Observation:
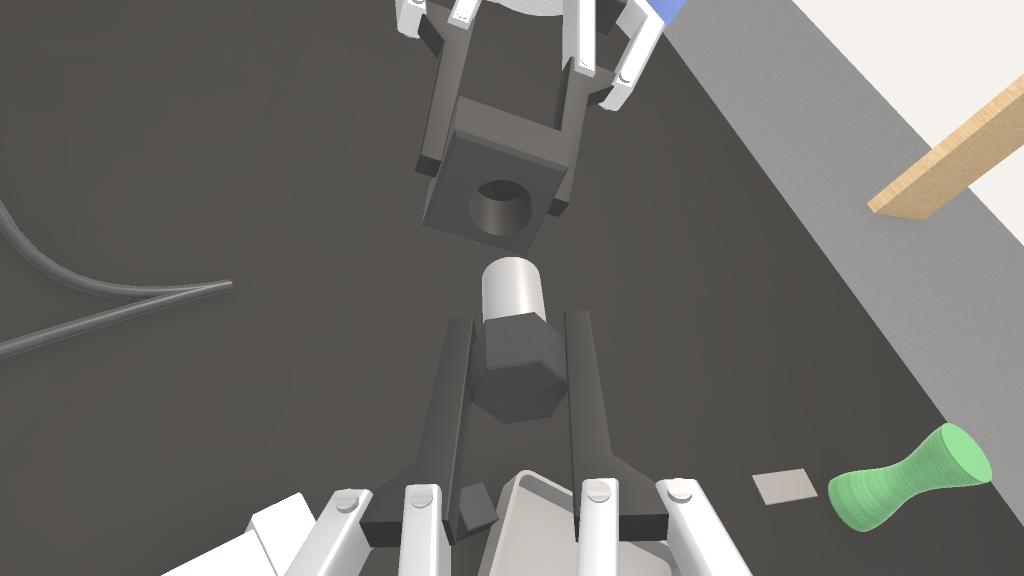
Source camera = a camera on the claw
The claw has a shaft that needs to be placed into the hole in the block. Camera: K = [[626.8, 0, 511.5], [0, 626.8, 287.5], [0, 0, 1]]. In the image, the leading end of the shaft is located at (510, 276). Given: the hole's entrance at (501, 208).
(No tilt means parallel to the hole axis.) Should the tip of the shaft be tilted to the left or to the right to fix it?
The tip should be tilted to the right.
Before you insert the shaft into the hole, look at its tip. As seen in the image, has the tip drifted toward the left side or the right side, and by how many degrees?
The left side, 3 degrees
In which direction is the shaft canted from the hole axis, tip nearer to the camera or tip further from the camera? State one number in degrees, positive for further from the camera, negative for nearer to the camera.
-1
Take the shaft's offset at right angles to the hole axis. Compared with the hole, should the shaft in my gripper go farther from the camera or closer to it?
It should go closer to the camera.
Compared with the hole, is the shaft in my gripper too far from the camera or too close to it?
It's too far from the camera.
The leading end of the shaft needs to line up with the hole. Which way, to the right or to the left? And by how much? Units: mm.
left, 3 mm
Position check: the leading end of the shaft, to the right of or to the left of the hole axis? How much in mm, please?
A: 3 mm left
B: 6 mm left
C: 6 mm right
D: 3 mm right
D
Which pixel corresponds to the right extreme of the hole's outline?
(533, 208)
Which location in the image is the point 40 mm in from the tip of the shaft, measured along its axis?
(519, 380)
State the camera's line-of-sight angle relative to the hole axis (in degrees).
32 degrees
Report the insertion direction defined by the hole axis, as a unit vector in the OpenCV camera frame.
[-0.01, -0.63, 0.78]
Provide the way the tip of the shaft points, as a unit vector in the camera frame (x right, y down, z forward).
[-0.06, -0.64, 0.76]
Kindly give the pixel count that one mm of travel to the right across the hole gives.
3.4
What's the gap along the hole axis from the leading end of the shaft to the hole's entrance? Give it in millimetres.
16 mm
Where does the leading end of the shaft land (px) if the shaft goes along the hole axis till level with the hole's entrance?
(510, 243)
